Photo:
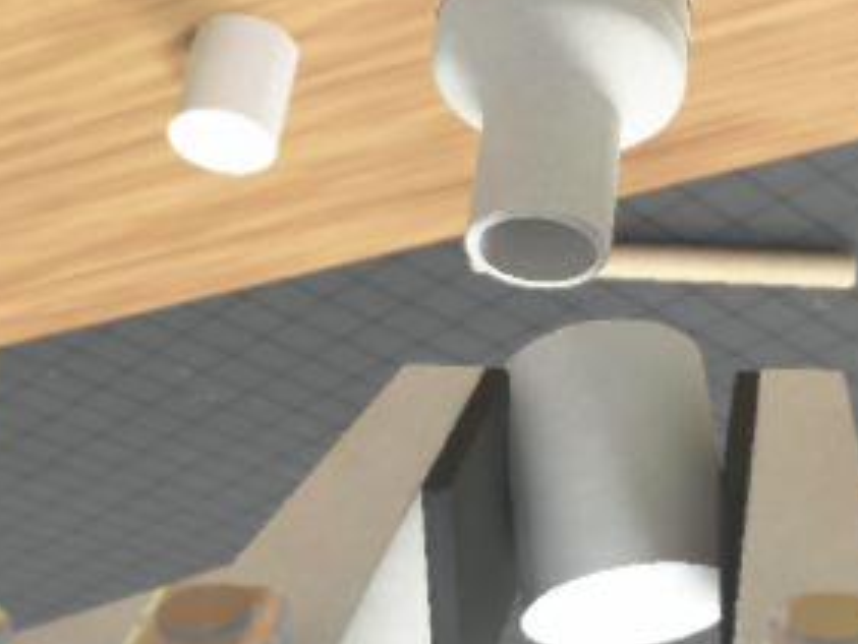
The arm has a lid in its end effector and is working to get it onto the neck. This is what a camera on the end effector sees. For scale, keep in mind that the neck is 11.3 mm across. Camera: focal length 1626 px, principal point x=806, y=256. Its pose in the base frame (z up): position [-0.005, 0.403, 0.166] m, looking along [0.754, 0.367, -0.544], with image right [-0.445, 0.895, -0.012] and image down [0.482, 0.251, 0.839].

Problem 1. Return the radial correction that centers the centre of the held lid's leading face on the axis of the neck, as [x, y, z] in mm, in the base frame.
[0.5, -5.9, 0.0]
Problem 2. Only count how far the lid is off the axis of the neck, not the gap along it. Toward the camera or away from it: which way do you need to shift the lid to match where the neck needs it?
Toward
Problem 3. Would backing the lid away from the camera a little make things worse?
Yes
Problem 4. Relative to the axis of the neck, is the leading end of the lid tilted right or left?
Left
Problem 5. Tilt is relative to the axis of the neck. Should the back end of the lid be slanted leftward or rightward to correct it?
It should be slanted leftward.
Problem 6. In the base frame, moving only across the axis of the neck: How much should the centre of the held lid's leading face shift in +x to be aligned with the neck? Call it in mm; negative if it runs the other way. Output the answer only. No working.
1
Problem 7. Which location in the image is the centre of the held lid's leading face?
x=601, y=370
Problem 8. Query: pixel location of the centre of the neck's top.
x=537, y=251
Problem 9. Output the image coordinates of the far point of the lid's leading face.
x=594, y=417
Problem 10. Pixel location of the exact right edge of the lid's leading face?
x=700, y=362
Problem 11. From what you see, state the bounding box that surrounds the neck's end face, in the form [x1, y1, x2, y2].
[464, 210, 609, 288]
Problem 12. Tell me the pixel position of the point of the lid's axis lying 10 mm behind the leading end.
x=617, y=489
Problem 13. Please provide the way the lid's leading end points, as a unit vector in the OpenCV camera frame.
[-0.19, -0.83, 0.53]
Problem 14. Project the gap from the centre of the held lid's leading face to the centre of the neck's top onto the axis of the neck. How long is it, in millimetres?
9 mm
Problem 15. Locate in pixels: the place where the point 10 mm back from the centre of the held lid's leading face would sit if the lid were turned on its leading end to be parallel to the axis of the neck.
x=590, y=490
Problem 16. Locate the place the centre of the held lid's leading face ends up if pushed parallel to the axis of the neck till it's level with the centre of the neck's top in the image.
x=610, y=266
